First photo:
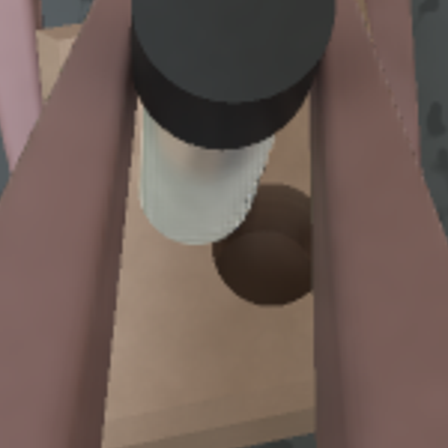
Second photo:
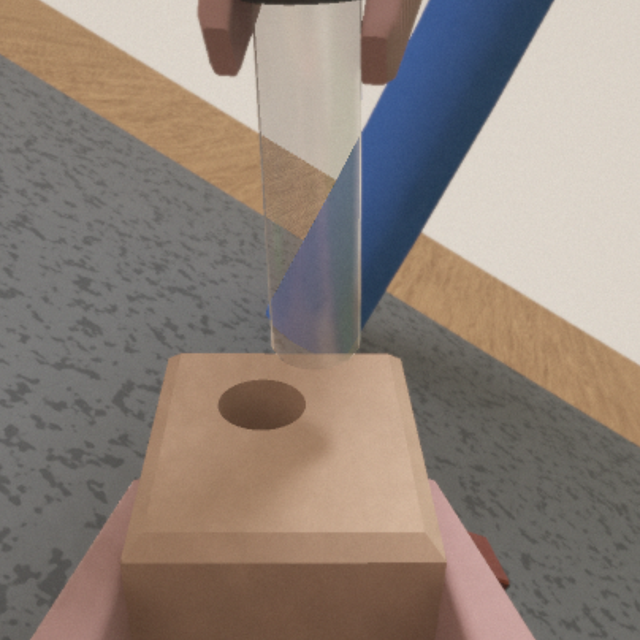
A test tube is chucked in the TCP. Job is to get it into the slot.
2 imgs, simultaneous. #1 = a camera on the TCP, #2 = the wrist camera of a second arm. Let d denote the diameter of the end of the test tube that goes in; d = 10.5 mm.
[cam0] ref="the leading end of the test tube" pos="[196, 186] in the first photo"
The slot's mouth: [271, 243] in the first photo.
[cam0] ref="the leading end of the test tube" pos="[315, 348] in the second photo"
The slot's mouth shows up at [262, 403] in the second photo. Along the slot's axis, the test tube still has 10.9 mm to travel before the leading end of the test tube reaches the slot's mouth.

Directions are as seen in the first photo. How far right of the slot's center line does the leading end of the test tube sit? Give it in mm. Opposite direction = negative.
-7
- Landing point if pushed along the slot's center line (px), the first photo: [196, 213]
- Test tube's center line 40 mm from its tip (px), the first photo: [224, 50]
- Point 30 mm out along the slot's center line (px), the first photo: [287, 165]
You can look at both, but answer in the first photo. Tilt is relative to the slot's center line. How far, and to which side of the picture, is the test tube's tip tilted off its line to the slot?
2.8° to the left
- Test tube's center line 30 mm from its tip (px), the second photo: [308, 88]
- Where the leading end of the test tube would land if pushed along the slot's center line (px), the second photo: [313, 422]
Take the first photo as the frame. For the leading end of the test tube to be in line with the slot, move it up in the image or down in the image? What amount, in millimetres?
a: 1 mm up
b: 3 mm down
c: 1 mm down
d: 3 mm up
b
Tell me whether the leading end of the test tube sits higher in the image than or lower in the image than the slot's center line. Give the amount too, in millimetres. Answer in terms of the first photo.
Higher, 3 mm
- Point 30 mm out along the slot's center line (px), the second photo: [258, 181]
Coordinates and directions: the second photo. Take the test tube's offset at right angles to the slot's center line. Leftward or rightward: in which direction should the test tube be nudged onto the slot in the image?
Leftward
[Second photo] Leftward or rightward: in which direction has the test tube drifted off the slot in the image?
Rightward
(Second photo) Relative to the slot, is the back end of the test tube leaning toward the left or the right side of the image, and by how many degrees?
Toward the left side, 2.7 degrees
